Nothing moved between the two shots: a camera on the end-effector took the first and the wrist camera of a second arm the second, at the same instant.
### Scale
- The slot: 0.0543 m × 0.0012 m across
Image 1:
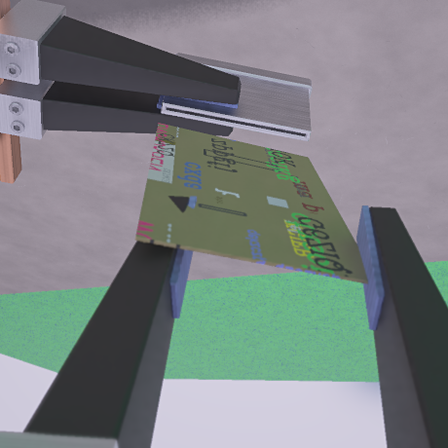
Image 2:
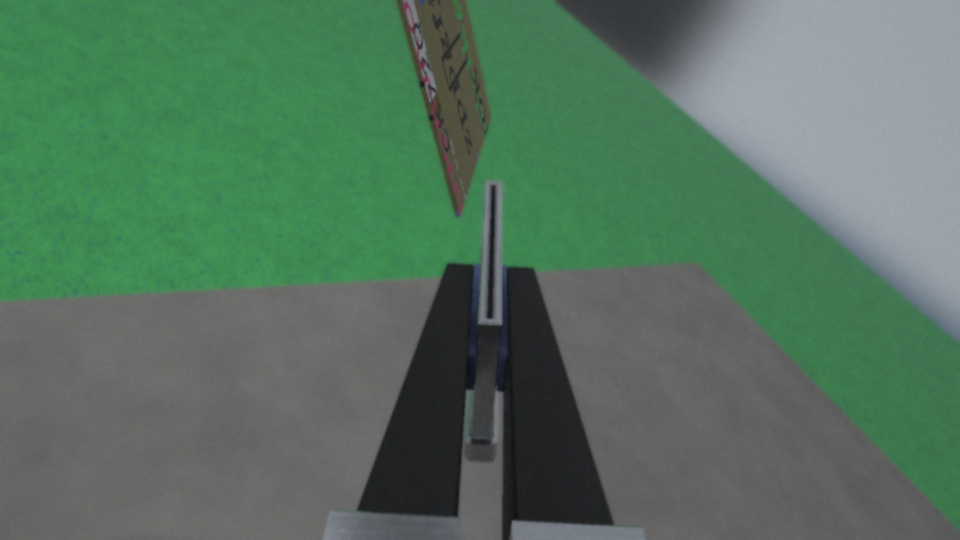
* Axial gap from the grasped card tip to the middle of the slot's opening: 20 mm
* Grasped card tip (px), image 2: (476, 159)
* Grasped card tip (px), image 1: (234, 141)

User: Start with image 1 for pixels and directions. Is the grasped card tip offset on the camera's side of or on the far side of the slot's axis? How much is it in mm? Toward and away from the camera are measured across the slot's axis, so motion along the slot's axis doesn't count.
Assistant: 4 mm to the camera's side

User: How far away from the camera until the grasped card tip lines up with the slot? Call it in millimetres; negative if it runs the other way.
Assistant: 4

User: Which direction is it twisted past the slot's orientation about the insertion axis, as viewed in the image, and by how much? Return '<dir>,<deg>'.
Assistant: clockwise,4.6

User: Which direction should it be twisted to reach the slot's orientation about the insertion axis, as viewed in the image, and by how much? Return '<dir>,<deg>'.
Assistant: counterclockwise,4.6
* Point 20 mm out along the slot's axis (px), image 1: (232, 151)
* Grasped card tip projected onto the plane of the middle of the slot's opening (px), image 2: (473, 238)
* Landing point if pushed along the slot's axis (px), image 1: (238, 112)
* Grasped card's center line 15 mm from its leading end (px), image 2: (460, 89)
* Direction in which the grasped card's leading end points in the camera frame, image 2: [0.22, 0.83, 0.51]

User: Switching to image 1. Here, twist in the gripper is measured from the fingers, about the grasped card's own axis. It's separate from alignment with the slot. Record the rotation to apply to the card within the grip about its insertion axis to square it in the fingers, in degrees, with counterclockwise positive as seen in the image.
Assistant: +12.8°

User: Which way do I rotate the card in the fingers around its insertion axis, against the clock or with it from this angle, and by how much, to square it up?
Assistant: Against the clock, 12.8°

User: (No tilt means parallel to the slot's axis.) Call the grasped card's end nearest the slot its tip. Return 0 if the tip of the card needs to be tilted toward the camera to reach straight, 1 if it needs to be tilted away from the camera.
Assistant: 0

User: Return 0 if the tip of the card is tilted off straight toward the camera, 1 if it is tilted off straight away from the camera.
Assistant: 1
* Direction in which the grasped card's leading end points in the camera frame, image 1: [-0.10, -0.40, 0.91]
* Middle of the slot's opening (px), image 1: (236, 122)
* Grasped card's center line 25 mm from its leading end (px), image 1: (240, 165)
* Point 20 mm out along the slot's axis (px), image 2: (497, 162)
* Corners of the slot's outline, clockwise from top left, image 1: (168, 108), (303, 134), (302, 136), (168, 111)

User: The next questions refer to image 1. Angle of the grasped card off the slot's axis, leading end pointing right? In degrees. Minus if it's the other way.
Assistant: -6.1

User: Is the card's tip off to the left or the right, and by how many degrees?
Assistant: The left, 6.1°
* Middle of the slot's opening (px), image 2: (492, 239)
